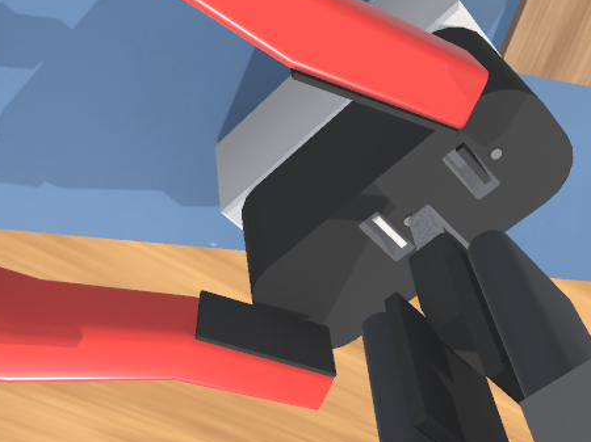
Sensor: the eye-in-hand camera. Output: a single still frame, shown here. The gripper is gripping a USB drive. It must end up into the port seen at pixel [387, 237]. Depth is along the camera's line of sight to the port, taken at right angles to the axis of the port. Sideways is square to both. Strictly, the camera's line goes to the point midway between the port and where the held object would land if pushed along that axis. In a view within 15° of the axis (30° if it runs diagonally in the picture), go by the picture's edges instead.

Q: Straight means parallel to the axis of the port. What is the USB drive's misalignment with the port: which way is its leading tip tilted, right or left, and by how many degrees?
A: Right, 4 degrees
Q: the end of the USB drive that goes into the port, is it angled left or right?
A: right
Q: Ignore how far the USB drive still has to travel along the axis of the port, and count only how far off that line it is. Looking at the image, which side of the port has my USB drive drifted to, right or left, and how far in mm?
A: Right, 8.8 mm
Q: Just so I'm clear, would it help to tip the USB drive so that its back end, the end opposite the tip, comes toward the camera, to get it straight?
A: No
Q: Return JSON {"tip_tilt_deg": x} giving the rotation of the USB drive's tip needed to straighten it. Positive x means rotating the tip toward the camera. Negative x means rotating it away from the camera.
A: {"tip_tilt_deg": 5}
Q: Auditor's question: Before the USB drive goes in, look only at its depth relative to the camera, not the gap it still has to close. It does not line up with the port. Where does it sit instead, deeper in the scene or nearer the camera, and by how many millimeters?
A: Nearer the camera, 4.6 mm
